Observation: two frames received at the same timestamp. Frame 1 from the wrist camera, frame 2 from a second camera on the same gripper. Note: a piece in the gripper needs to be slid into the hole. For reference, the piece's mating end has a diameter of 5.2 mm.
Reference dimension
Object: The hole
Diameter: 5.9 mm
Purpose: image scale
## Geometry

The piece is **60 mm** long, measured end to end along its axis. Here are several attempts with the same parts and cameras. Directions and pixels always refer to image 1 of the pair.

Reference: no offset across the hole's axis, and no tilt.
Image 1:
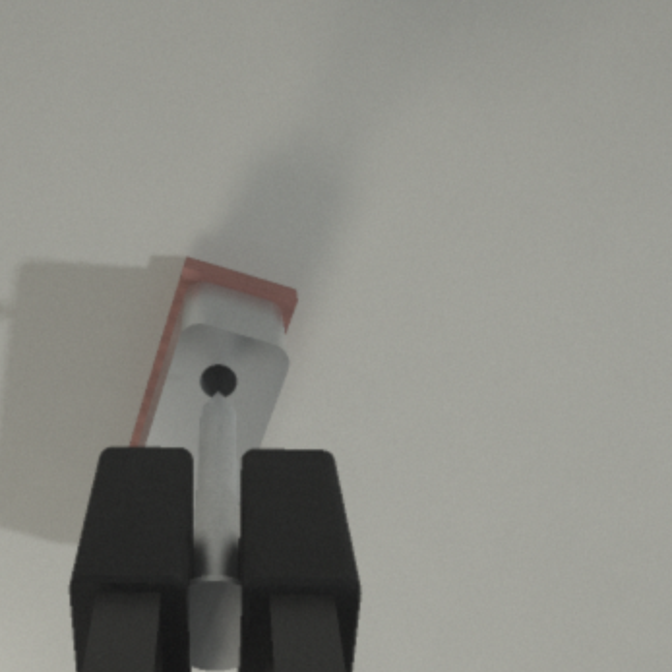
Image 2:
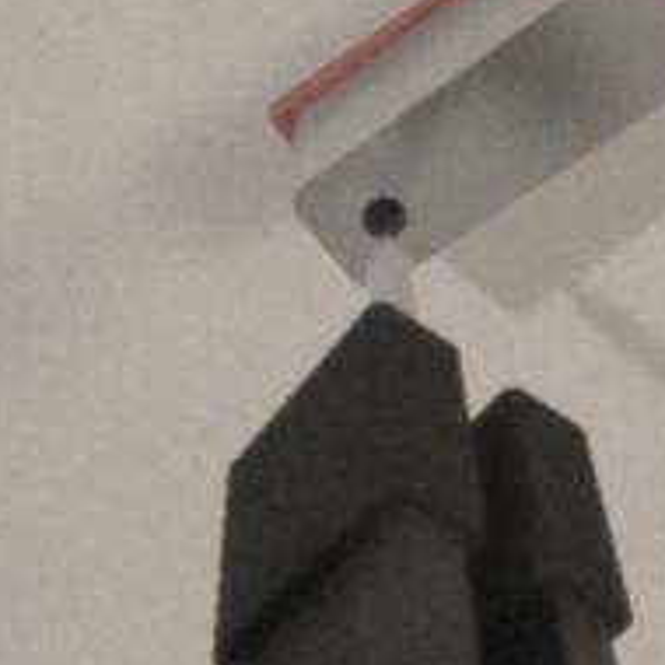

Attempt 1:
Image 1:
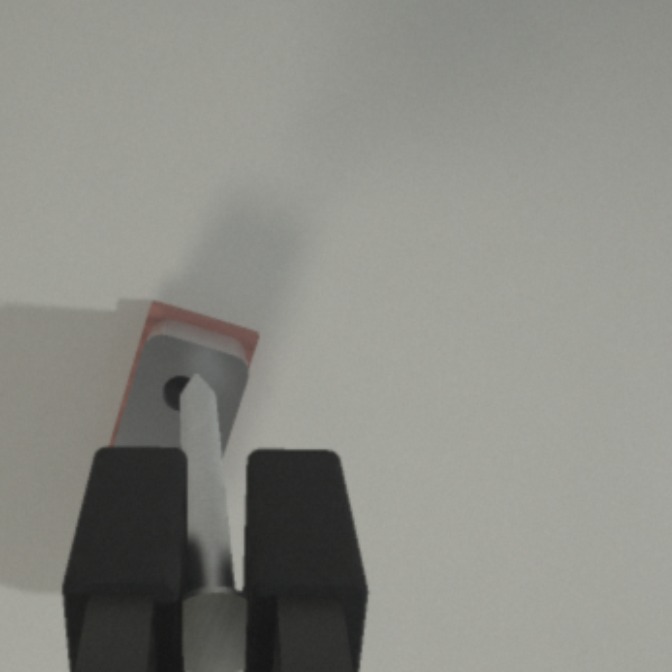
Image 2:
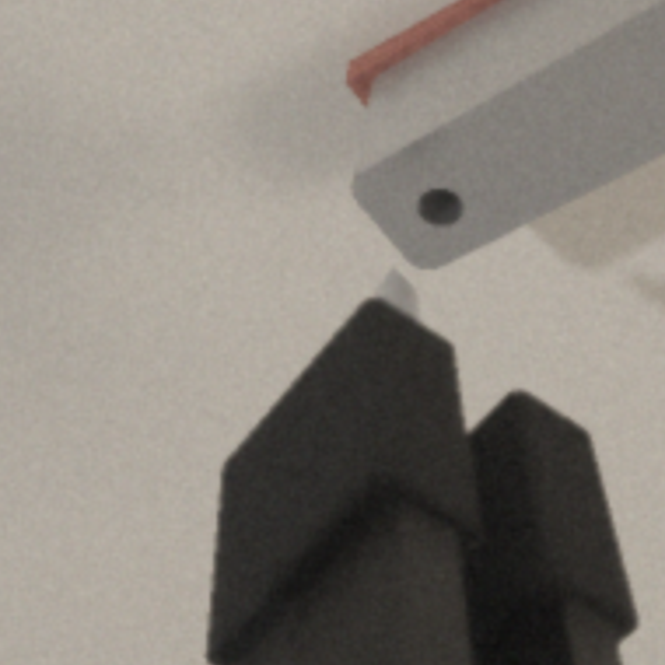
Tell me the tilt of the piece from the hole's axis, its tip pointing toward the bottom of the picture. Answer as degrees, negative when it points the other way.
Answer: -17
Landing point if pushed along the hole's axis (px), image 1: (197, 365)
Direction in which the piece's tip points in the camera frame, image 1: [-0.07, -0.60, 0.80]
